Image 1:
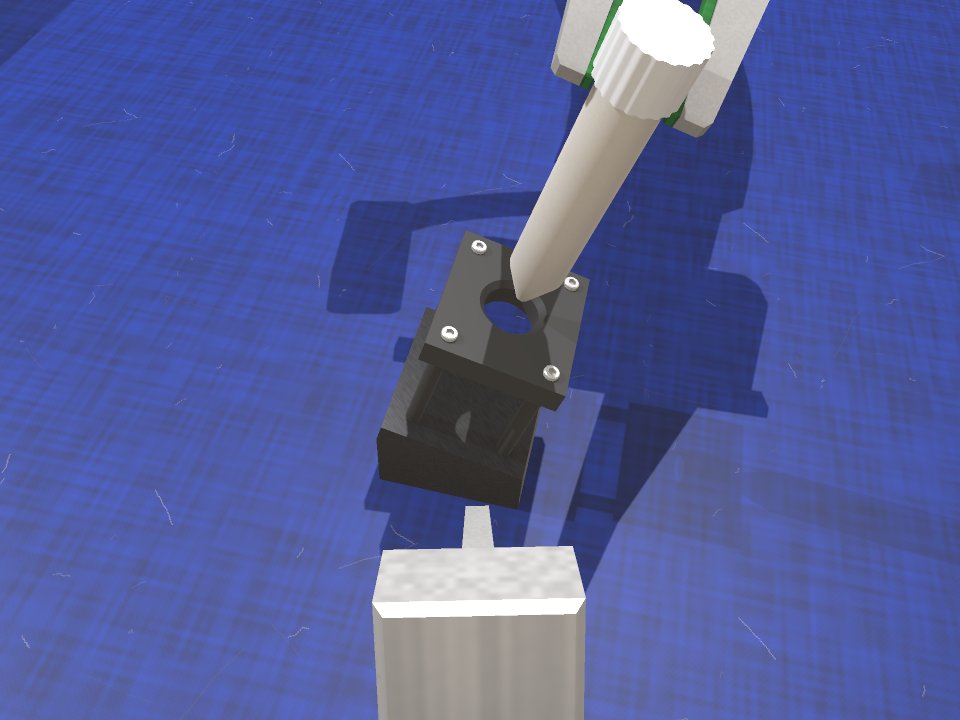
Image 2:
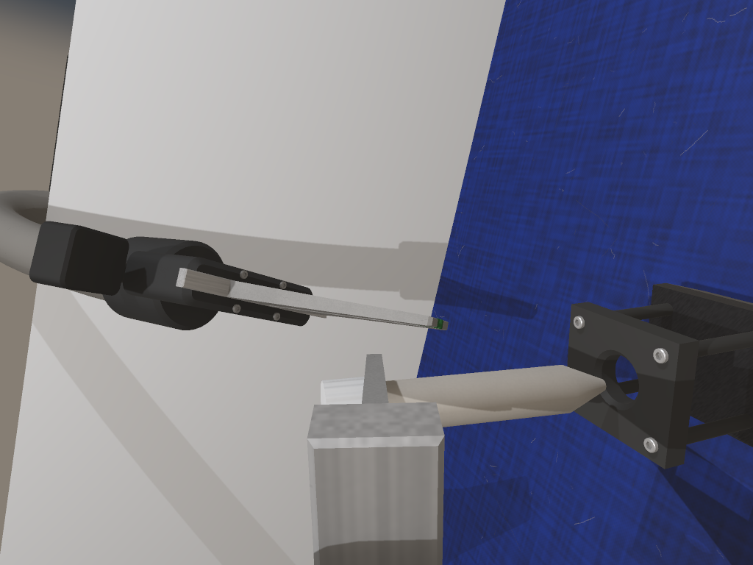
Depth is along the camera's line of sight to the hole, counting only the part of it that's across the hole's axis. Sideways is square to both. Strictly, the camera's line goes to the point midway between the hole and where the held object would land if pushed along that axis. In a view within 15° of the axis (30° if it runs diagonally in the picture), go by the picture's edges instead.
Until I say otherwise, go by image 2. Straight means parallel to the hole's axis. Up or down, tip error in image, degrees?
Down 5°

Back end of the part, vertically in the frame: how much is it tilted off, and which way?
5°, up

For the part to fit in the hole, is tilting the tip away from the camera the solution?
Yes

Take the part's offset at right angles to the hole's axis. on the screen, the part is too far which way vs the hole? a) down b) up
a

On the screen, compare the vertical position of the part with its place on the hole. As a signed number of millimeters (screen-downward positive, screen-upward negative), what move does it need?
-0.8 mm

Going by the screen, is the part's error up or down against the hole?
The error is down on the screen.
